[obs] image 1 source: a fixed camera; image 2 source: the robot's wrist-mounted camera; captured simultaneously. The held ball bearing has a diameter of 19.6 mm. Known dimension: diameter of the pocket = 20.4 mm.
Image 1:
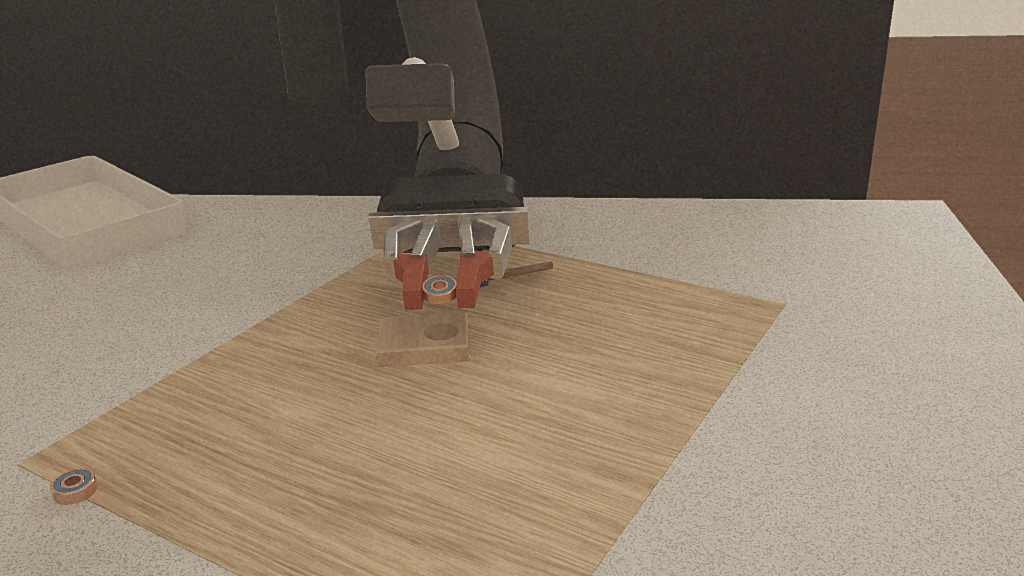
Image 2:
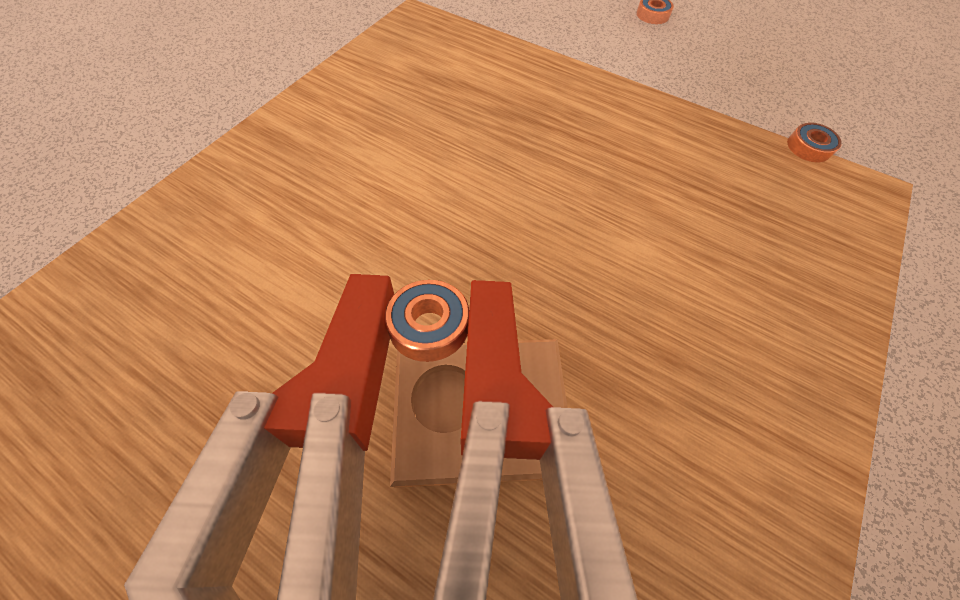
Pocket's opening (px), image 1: (441, 331)
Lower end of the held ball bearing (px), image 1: (440, 293)
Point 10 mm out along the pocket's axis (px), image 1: (439, 316)
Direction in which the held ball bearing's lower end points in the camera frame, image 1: [0.06, 0.82, 0.57]
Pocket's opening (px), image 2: (445, 397)
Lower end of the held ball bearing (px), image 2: (429, 325)
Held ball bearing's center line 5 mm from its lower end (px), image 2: (427, 314)
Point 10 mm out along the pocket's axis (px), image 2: (442, 388)
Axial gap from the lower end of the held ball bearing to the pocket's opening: 29.8 mm
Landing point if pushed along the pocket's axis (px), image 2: (438, 363)
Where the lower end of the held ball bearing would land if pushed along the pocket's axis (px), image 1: (444, 340)
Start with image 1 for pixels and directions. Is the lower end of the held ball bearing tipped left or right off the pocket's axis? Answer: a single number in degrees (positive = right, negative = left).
+2
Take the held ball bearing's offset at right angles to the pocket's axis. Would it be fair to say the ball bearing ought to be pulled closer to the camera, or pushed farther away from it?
pushed
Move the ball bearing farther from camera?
Yes
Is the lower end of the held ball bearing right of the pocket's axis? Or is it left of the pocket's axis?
Right
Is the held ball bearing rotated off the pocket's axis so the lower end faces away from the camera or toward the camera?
Away
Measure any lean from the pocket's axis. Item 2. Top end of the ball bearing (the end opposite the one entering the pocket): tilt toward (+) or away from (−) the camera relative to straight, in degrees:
8°
